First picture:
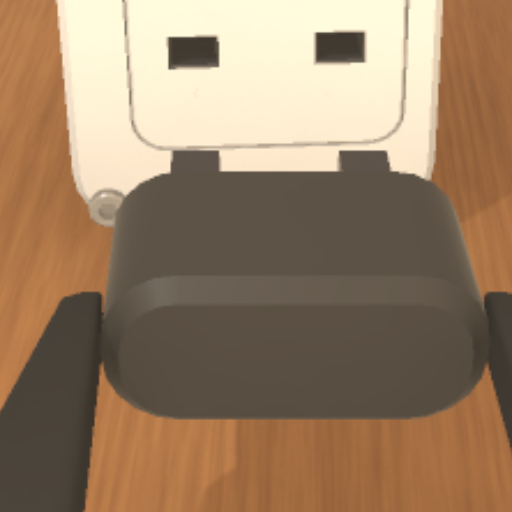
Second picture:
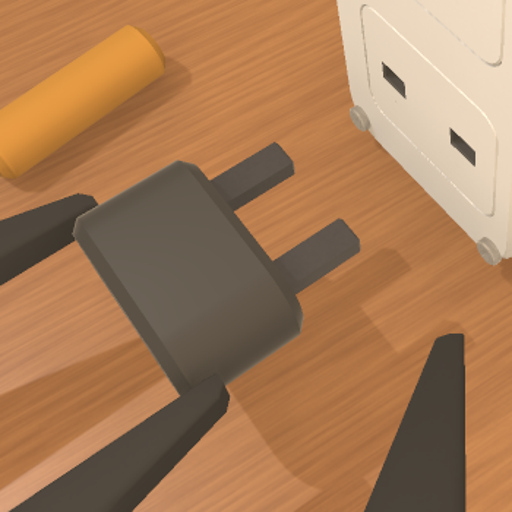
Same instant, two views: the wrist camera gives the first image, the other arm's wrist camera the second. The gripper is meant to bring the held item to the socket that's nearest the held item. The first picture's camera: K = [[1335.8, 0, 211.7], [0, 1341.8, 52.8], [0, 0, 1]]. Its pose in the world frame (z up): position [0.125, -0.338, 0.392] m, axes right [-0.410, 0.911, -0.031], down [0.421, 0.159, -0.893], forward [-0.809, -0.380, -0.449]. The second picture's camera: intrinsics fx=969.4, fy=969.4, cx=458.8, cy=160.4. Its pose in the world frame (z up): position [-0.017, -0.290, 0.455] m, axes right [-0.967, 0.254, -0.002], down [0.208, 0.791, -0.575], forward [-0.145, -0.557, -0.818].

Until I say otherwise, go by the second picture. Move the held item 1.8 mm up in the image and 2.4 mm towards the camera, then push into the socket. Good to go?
Yes. It's already straight, so go ahead.
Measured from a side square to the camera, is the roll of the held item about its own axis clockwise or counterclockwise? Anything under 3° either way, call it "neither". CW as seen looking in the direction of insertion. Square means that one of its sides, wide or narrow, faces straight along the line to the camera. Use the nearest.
counterclockwise
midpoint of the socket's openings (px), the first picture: [266, 50]
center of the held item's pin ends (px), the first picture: [278, 161]
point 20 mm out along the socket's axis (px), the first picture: [273, 115]
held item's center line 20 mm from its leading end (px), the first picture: [286, 248]
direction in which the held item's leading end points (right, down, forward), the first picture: [0.00, -0.45, 0.90]
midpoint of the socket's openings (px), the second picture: [427, 112]
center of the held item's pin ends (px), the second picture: [318, 194]
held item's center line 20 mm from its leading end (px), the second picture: [228, 251]
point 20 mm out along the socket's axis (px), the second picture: [345, 165]
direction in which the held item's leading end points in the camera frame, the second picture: [0.78, -0.51, 0.36]
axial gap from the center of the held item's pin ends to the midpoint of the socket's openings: 27.0 mm
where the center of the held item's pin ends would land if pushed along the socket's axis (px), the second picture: [428, 122]
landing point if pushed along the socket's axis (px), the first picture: [268, 67]
